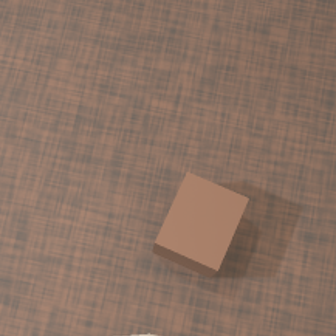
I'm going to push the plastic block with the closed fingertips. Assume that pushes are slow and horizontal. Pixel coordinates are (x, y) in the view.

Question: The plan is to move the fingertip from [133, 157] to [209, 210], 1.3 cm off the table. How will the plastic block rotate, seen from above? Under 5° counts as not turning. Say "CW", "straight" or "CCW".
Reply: CW
